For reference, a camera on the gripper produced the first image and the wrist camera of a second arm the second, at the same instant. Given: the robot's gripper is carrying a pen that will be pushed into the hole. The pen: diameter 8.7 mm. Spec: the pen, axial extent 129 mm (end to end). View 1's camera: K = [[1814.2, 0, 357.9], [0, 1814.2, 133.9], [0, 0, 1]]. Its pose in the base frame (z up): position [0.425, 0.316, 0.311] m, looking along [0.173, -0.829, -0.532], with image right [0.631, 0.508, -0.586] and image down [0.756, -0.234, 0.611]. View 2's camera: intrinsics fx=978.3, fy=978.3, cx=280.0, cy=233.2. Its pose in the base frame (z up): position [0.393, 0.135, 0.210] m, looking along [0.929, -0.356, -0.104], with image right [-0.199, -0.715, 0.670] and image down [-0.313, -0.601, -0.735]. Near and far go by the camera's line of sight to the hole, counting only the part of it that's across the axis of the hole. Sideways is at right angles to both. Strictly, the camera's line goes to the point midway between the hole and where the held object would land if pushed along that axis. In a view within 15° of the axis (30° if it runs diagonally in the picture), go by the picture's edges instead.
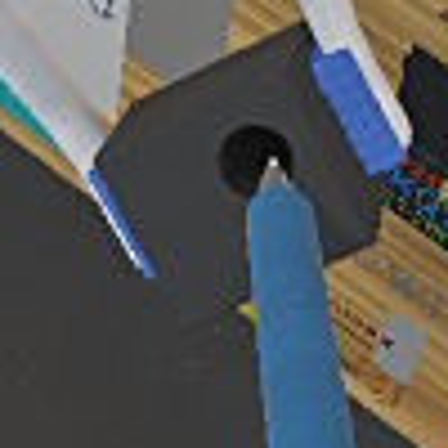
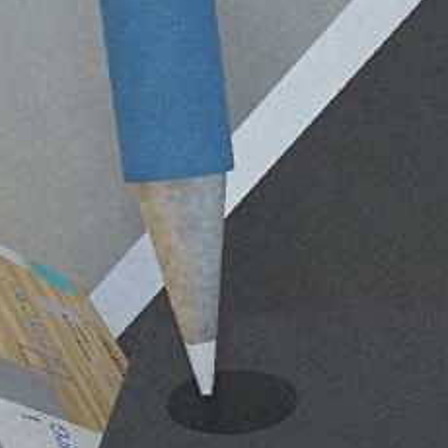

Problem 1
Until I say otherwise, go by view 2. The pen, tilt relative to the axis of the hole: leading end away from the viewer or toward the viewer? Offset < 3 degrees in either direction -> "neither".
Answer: Toward
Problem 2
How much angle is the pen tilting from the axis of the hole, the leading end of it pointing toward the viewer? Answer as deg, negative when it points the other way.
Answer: 10.8
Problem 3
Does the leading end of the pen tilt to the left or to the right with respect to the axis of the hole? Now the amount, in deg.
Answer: Right, 3.6 degrees
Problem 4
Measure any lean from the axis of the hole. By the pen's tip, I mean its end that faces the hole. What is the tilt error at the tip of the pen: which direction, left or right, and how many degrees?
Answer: Right, 3.6°
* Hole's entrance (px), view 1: [255, 162]
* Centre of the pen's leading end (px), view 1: [272, 161]
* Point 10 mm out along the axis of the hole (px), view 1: [247, 184]
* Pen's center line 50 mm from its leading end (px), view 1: [296, 340]
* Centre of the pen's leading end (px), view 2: [206, 393]
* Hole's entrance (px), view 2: [232, 400]
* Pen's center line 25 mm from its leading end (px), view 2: [167, 79]
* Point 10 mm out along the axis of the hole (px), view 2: [226, 283]
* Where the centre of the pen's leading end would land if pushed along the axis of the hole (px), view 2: [207, 395]
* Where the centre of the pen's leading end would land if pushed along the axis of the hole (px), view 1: [272, 161]
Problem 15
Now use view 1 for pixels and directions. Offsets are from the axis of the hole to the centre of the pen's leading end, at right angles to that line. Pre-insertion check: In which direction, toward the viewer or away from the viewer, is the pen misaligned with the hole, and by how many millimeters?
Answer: Toward the viewer, 1 mm
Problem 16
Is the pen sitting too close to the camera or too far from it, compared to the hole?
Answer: Too close
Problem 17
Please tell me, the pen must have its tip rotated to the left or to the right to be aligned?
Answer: To the right.
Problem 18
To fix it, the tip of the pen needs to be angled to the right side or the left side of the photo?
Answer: It needs to be angled to the right side.
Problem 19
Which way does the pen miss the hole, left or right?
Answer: right
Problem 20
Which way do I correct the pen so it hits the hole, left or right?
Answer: left
